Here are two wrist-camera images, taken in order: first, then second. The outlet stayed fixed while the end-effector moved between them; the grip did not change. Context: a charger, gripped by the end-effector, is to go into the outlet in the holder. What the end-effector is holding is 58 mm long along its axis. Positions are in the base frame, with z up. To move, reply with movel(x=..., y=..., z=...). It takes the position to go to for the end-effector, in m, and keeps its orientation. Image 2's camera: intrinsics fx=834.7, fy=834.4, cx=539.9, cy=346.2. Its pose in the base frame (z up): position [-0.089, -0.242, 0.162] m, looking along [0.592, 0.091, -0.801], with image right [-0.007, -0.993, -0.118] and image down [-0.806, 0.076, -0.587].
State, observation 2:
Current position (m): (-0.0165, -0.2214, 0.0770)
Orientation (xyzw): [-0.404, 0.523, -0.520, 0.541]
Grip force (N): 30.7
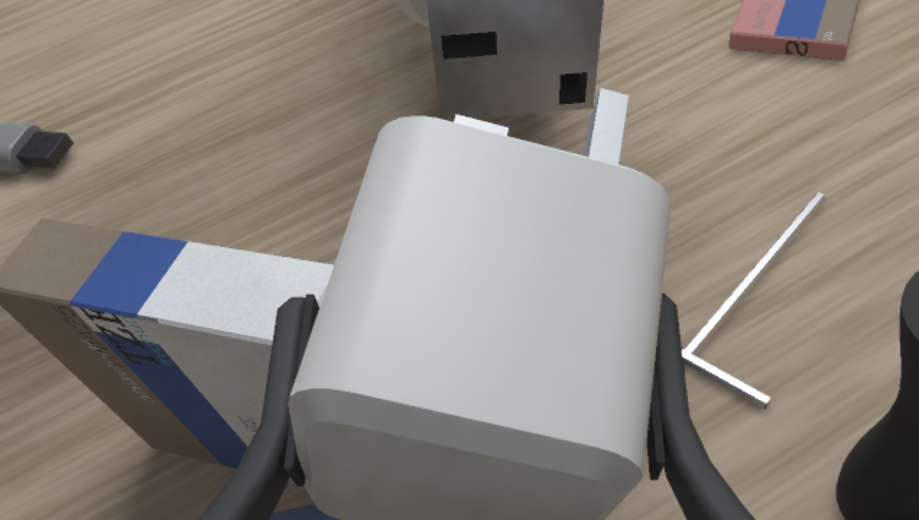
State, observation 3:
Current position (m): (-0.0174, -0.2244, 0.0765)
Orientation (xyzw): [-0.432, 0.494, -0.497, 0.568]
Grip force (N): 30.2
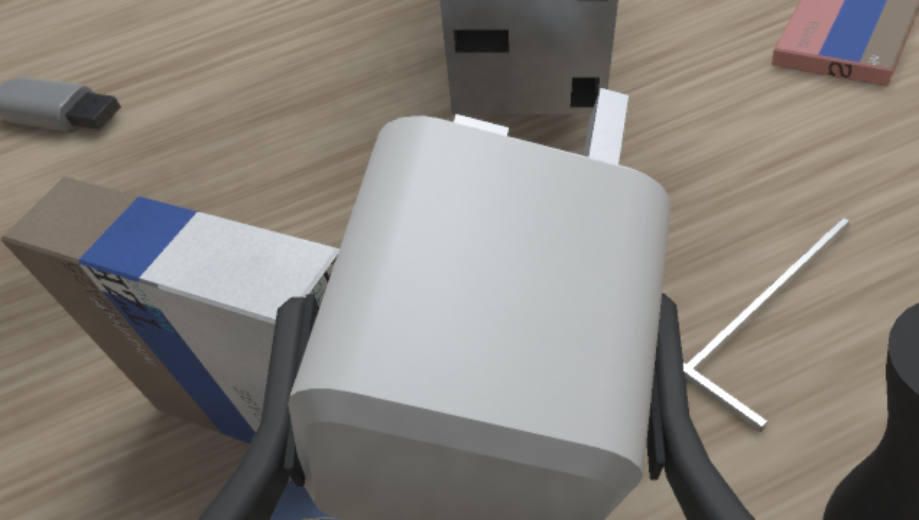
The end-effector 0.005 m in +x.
movel(x=-0.0124, y=-0.2244, z=0.0765)

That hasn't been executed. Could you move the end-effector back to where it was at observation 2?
movel(x=-0.0165, y=-0.2214, z=0.0770)

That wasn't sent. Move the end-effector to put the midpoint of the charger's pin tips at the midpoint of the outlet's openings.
movel(x=-0.0005, y=-0.2250, z=0.0822)
